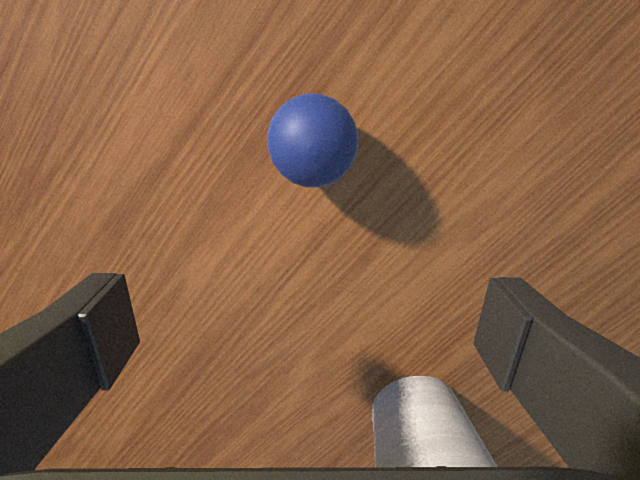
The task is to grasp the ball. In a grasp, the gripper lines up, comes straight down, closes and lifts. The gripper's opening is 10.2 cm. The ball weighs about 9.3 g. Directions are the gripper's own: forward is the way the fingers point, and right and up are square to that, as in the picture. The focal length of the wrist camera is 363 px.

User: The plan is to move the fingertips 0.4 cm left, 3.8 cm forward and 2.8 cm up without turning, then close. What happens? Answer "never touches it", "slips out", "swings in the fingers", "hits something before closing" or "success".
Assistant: success

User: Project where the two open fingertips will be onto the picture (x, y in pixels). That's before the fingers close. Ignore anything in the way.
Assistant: [156, 179] and [442, 184]

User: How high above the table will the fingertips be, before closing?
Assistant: 1.6 cm

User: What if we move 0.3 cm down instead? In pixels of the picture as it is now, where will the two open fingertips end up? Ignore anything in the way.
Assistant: [133, 316] and [476, 319]

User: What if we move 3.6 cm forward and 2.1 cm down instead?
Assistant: [183, 300] and [433, 302]

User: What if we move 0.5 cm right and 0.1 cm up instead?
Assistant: [152, 307] and [498, 310]

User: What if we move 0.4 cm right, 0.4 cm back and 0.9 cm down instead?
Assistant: [148, 341] and [492, 343]

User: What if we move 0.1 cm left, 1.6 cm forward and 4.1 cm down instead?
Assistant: [170, 373] and [437, 374]

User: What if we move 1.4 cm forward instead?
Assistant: [152, 283] and [462, 286]
